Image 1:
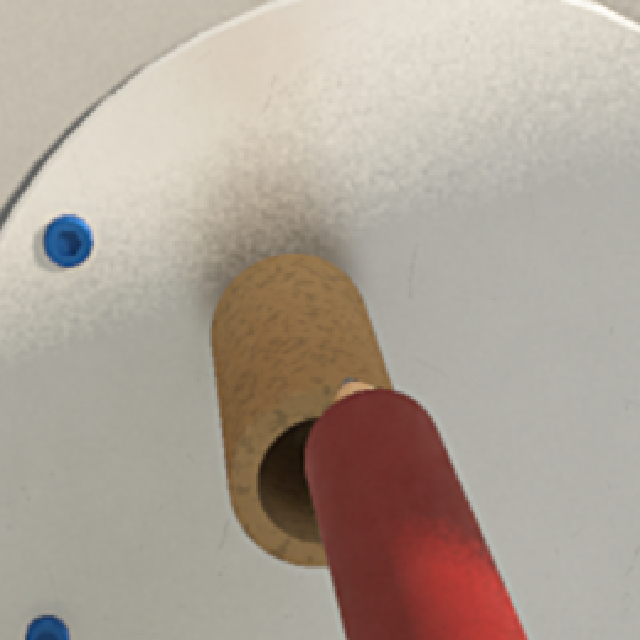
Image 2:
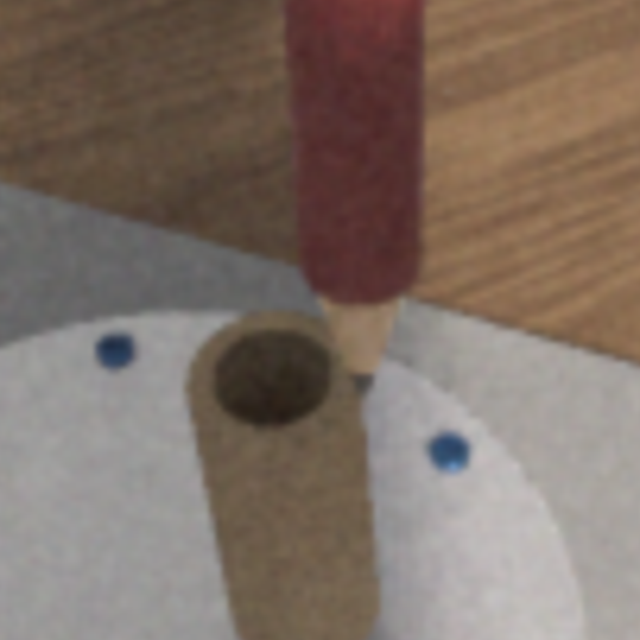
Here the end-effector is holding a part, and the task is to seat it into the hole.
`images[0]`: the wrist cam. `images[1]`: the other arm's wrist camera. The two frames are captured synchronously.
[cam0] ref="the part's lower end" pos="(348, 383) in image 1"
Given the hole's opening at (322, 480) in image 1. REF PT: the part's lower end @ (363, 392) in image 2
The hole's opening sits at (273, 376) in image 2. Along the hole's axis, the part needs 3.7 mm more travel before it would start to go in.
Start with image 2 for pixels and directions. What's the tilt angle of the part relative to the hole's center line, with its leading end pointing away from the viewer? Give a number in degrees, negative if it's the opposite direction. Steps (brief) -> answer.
Leading end at (363, 392)
50 mm back along its center line: (356, 75)
If it were straight, that would be at (336, 71)
The difference has a component of 6.1 px toward the viewer
At about 7.53 px/mm, that's 6.1 / 7.53 = 0.8 mm
Its tail end leans asin(0.8 / 50) = 1° that way, so its leading end points away from the viewer
Answer: 1
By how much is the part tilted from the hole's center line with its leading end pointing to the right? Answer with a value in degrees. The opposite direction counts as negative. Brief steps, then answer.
Leading end at (363, 392)
50 mm back along its center line: (356, 75)
If it were straight, that would be at (336, 71)
The difference has a component of 19.1 px to the right
At about 10.88 px/mm, that's 19.1 / 10.88 = 1.8 mm
Its tail end leans asin(1.8 / 50) = 2° that way, so its leading end points to the left
Answer: -2
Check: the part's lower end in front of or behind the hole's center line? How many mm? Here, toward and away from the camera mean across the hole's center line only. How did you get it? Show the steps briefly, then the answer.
Image 2: leading end at (363, 392), hole at (273, 376)
Image 1: leading end at (348, 383), hole at (322, 480)
Let g be the gap along the axis, d the offset away from image 2's camera, and s the offset to the right in image 2
s ≈ 10.0 mm
In image 2 it looks -3.3 mm out along the axis: 0.6 g + 0.8 d - 0.03 s = -3.3
In image 1 it looks 4.7 mm across the axis (right is positive): -0.98 d - 0.17 s = 4.7
Solving: g = 3.7 mm, d = -6.5 mm
Answer: 6.5 mm in front
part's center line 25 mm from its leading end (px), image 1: (374, 461)
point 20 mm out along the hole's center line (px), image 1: (339, 555)
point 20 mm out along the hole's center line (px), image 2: (257, 265)
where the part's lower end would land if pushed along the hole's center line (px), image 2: (365, 411)
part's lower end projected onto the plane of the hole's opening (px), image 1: (345, 371)
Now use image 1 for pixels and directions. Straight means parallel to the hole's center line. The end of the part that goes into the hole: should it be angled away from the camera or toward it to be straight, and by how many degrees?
Toward the camera, 2°
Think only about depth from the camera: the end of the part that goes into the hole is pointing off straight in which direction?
Away from the camera
